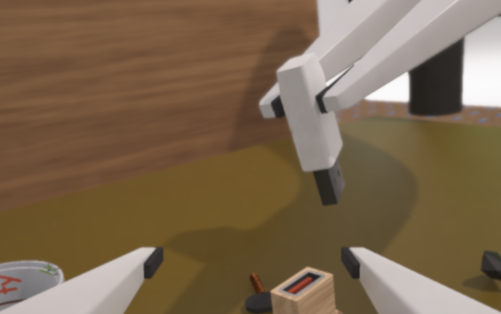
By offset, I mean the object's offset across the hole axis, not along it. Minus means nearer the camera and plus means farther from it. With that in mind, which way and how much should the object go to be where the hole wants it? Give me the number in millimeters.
-13.2 mm

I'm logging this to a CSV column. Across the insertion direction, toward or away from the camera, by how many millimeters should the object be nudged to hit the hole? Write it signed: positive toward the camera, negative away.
13.2

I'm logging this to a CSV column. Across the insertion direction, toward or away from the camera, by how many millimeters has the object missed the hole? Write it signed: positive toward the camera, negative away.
-13.2

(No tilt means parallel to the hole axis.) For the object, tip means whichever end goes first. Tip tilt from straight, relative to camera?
6° away from the camera.

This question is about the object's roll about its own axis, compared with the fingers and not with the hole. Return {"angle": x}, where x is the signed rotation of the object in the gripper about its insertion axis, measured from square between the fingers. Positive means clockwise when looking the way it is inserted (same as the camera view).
{"angle": -21}

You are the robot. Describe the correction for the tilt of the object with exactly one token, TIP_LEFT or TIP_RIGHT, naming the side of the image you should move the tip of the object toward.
TIP_LEFT

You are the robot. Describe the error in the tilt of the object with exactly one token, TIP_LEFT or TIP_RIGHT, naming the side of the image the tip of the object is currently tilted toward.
TIP_RIGHT

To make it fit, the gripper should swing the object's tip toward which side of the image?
Left

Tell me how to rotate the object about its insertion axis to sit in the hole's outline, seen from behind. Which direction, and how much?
Clockwise, 22 degrees

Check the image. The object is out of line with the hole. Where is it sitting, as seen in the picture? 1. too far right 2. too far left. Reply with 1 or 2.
1

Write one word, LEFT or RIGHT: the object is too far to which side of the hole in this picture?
RIGHT
